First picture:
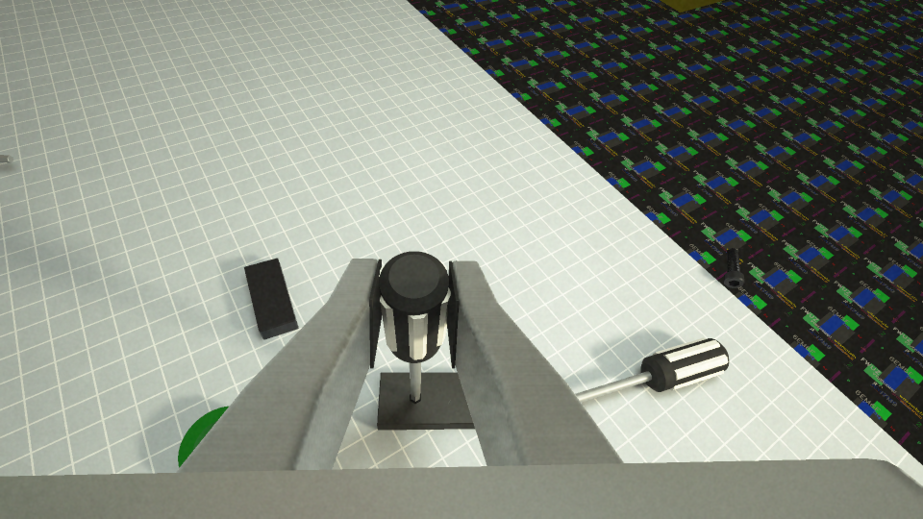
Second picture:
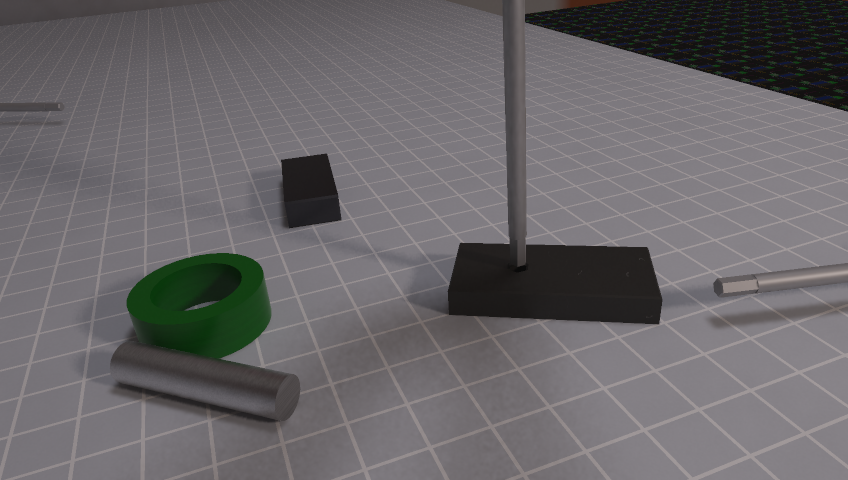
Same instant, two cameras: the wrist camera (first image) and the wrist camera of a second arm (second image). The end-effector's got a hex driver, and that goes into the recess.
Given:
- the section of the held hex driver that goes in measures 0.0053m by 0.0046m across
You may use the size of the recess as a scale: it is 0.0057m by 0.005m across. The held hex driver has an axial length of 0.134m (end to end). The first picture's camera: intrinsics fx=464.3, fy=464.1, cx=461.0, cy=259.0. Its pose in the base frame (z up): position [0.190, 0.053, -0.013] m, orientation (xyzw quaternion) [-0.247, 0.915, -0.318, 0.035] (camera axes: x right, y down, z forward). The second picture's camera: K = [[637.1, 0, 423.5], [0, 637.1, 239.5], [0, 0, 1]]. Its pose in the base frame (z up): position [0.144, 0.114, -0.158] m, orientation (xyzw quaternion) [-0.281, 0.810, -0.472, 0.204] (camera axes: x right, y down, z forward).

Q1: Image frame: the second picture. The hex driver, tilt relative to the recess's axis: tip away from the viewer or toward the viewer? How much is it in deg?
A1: away, 6°

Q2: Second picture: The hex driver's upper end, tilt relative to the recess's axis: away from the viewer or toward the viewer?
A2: toward

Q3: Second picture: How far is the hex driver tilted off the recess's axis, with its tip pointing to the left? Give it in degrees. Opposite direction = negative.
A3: -1

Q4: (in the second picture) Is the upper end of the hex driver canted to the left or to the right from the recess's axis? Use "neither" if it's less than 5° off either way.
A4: neither
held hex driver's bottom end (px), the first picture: (415,396)
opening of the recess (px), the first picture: (415,397)
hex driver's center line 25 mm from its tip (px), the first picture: (415,383)
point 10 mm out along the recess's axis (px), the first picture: (415,390)
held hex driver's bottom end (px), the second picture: (518,262)
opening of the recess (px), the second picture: (517,266)
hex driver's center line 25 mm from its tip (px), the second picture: (516,190)
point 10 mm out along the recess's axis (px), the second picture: (518,237)
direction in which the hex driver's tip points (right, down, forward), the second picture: [0.10, 0.83, 0.56]
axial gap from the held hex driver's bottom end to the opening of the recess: 1 mm
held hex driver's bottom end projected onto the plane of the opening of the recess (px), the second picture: (518,266)
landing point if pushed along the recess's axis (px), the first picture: (415,397)

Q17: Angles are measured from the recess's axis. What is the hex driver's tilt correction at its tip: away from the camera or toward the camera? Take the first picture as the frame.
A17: The tip needs 6° toward the camera.

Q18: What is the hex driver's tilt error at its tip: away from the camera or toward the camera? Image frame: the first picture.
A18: The tip is off by 6° away from the camera.
